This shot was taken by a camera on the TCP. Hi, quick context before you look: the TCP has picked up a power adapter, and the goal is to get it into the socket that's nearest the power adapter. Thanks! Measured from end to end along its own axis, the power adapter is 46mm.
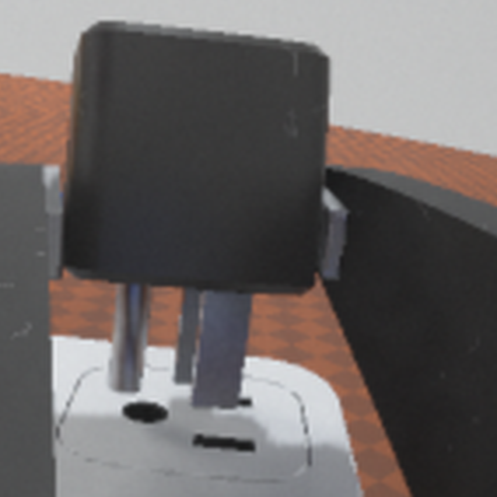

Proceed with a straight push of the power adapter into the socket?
No. Swing the power adapter's tail end 12.8° to the near side, pivoting on its bottom. Twist it 12.7° clockwise, as seen from its tail end. Shift the power adapter 3.3 mm right. Then slide it straight in.

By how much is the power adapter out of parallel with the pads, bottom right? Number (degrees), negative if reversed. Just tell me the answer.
-4.8
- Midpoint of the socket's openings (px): x=187, y=416
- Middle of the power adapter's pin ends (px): x=166, y=393
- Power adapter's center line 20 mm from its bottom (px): x=183, y=245
